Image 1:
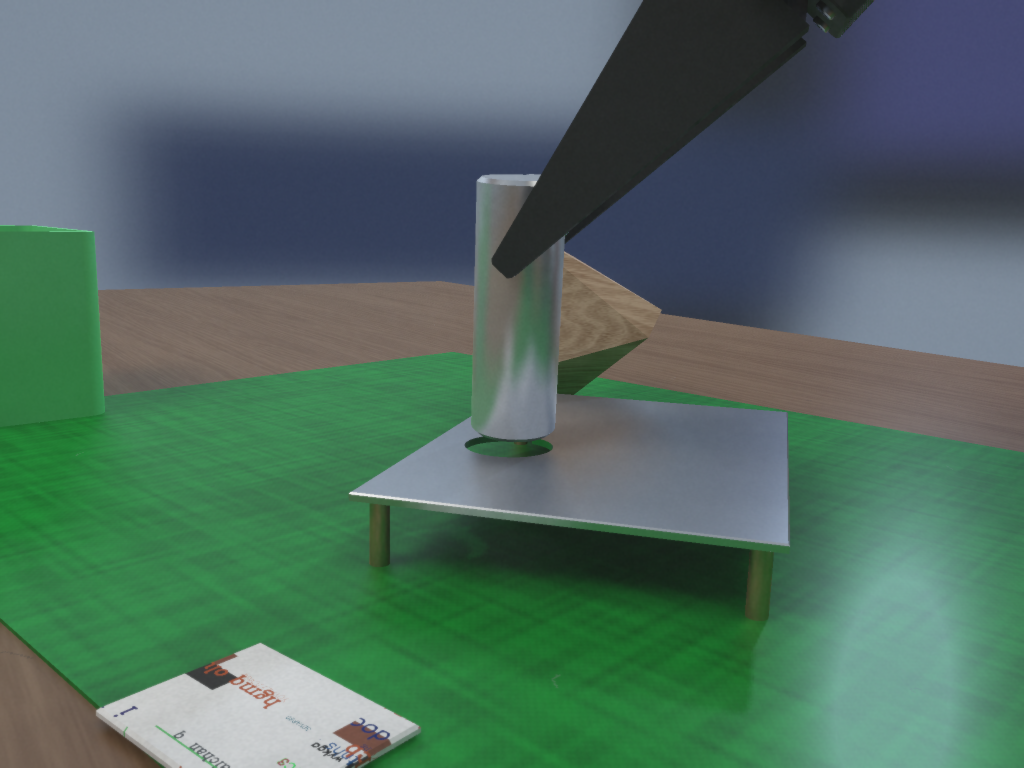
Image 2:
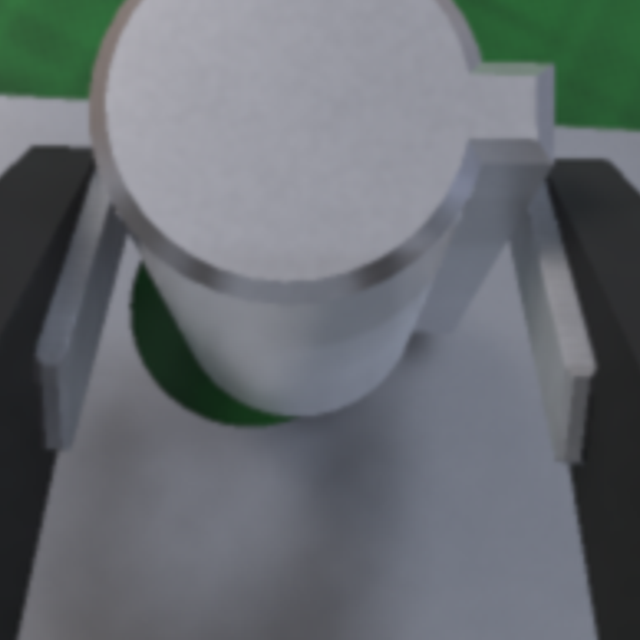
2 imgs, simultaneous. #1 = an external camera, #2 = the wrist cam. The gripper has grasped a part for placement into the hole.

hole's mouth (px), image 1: (508, 445)
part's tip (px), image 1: (512, 428)
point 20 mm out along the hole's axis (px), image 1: (510, 377)
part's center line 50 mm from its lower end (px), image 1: (519, 258)
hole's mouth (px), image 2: (249, 309)
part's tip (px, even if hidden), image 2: (298, 301)
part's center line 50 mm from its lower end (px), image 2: (293, 188)
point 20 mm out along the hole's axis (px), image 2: (262, 267)
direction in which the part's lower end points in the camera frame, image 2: [-0.01, 0.19, 0.98]
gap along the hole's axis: 0.38 cm
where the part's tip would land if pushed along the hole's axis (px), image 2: (294, 308)
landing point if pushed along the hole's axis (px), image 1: (512, 441)
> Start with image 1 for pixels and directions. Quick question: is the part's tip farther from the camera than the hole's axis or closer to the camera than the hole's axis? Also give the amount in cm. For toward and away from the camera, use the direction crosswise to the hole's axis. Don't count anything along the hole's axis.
farther, 0.48 cm
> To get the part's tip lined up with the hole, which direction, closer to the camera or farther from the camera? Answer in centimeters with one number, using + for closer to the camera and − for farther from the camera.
0.48
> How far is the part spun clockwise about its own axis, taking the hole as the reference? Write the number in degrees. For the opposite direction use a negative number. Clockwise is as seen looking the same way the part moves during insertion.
0
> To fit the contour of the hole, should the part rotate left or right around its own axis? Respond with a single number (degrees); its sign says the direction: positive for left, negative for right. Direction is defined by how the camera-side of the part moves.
0
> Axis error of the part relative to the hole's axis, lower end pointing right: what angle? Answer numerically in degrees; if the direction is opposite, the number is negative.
-1
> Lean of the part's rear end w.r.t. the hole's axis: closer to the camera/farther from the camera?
closer
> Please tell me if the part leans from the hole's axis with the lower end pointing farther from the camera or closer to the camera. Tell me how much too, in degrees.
farther, 6 degrees
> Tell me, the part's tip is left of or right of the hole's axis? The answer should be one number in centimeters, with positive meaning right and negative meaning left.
0.11
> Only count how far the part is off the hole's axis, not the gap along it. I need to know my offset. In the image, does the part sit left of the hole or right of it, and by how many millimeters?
Right of it, 1.1 mm
